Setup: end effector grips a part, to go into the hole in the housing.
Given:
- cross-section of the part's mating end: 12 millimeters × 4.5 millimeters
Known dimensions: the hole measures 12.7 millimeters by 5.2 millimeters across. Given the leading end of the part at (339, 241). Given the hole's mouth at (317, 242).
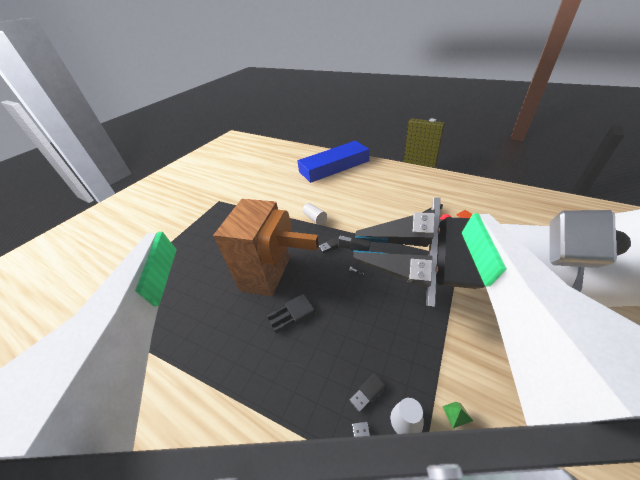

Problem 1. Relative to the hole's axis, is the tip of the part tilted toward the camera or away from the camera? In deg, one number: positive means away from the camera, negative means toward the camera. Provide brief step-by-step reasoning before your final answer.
If it were straight, the part would be seen about 79° from end-on
It's seen about 80° from end-on
Its tail end leans 80 - 79 = 1° away from the camera, so its tip points toward the camera
Answer: -1
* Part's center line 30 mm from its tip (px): (369, 247)
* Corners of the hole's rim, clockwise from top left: (317, 236), (318, 245), (317, 249), (316, 240)
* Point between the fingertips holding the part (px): (355, 245)
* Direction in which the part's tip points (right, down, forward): [-0.95, -0.21, 0.23]
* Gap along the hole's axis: 21.2 mm
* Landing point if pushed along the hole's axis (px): (318, 238)
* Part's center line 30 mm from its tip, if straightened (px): (369, 244)
